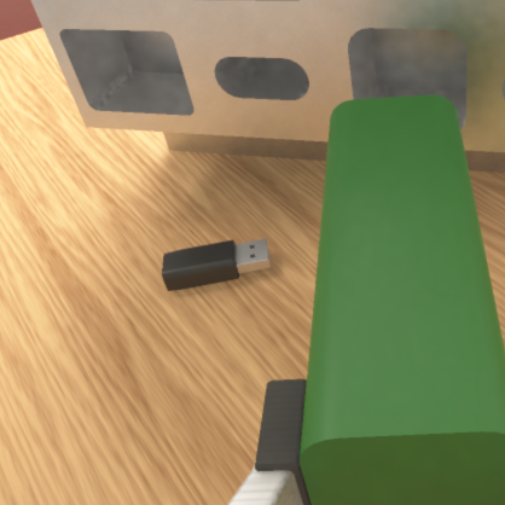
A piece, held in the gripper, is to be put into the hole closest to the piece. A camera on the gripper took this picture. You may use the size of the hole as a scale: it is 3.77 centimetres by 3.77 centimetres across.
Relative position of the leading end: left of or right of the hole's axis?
Right
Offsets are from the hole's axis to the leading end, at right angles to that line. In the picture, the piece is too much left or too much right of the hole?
Too much right
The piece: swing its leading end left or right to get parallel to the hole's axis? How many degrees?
Right, 13 deg
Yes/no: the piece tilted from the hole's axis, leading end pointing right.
No
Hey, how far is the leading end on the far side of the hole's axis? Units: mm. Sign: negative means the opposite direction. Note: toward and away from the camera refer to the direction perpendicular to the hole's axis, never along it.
8.5
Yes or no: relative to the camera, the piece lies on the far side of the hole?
Yes
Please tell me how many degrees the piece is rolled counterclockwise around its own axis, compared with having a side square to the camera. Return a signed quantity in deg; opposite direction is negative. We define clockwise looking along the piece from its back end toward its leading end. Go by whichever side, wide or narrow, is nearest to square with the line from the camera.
0
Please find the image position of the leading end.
x=395, y=151
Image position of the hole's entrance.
x=407, y=84
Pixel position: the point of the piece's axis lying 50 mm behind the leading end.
x=401, y=270
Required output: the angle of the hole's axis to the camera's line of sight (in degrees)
30 deg
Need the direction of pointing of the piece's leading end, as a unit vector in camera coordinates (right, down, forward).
[-0.02, -0.65, 0.76]
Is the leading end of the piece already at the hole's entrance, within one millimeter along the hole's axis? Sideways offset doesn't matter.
No
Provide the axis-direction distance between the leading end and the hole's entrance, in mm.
24.5 mm
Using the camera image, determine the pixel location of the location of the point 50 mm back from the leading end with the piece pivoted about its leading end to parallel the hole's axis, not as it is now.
x=355, y=267
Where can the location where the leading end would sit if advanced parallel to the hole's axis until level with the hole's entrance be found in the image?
x=409, y=109
